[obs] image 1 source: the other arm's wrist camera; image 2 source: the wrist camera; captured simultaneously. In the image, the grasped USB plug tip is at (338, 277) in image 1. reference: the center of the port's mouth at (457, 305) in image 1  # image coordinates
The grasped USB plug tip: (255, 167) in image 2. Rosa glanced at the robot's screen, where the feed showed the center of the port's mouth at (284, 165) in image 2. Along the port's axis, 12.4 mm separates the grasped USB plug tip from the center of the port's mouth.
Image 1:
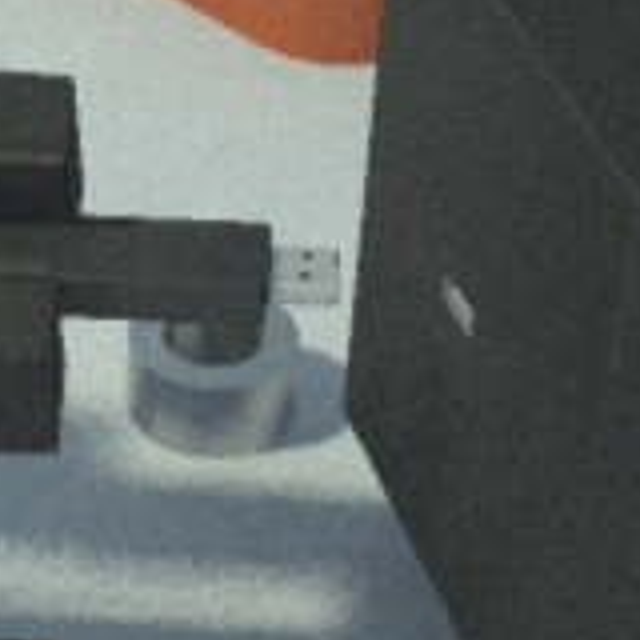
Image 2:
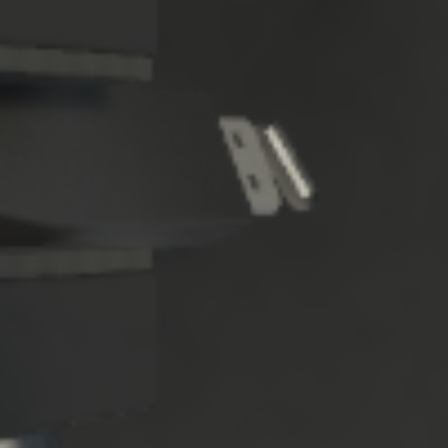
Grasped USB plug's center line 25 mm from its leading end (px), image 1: (91, 266)
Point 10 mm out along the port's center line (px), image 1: (364, 319)
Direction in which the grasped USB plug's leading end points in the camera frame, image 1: [0.99, 0.06, -0.08]
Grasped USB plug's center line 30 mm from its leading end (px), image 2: (22, 165)
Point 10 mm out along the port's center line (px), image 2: (240, 200)
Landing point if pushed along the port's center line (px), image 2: (309, 125)
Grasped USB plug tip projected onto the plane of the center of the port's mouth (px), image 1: (454, 261)

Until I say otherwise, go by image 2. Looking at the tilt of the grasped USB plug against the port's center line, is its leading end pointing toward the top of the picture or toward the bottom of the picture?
Down

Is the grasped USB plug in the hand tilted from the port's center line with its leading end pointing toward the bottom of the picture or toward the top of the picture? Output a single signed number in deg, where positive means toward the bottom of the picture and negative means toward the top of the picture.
15.4

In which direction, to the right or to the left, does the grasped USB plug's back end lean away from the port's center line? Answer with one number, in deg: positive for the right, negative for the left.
-12.0

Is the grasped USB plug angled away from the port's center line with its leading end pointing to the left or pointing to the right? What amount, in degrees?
Right, 12.0 deg

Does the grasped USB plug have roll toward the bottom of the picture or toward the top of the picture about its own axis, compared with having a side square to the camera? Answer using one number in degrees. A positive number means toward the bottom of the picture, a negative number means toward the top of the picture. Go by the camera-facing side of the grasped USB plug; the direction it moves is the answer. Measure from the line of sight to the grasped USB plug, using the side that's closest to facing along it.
-24.7

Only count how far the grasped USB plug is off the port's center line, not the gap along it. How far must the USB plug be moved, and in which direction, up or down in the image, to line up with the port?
4 mm down
